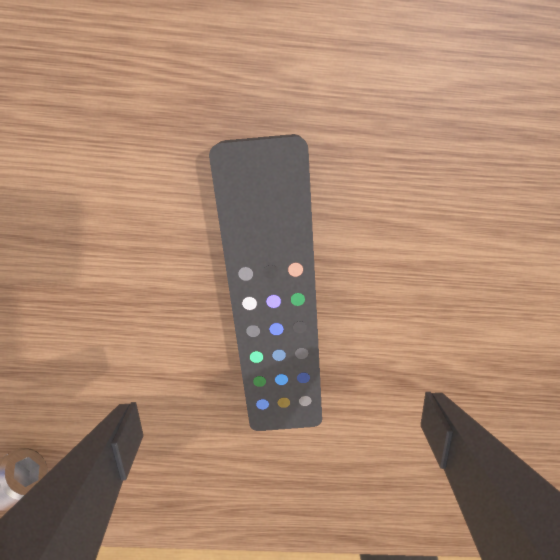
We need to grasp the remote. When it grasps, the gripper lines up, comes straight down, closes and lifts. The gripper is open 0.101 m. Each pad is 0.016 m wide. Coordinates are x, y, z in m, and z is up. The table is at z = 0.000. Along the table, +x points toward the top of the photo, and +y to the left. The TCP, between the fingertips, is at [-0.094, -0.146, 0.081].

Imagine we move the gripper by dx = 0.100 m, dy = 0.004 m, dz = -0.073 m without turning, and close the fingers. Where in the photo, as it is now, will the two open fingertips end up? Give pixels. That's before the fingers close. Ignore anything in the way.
[151, 112] and [387, 105]

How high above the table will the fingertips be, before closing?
0.008 m

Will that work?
No.

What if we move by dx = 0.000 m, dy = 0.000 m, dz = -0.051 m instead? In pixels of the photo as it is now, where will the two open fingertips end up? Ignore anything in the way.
[173, 340] and [384, 332]

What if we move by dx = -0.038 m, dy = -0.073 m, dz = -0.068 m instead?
[319, 380] and [499, 374]
